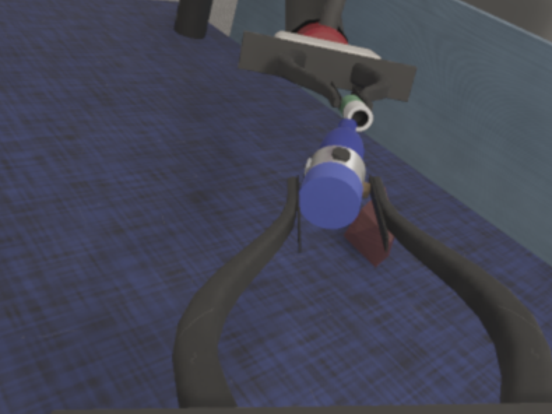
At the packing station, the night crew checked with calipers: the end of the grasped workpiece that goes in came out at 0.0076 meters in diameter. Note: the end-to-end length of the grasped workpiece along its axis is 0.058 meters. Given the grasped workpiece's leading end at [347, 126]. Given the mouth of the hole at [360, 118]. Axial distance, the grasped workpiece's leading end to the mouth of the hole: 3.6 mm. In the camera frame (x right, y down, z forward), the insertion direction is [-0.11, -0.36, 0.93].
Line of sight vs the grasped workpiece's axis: 27°
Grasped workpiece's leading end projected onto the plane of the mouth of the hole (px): [346, 123]
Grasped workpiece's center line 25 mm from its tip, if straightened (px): [360, 144]
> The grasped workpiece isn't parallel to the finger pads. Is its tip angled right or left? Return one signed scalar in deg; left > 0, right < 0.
-11
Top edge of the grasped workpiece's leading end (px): [347, 117]
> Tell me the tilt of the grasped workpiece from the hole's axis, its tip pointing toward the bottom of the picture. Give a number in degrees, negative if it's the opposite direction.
-11
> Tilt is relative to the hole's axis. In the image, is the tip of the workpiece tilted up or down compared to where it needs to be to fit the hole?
up
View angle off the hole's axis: 19°
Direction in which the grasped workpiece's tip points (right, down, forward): [0.17, -0.52, 0.83]
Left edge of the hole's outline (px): [350, 118]
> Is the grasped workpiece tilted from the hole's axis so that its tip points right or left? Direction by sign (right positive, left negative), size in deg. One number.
16
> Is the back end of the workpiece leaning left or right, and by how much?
Left, 16°
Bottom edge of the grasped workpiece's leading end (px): [347, 134]
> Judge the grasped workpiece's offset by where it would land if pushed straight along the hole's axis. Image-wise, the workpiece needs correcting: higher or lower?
Higher
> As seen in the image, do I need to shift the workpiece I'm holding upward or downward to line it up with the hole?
upward
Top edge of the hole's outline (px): [360, 109]
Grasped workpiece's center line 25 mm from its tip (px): [340, 155]
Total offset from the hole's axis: 6.2 mm
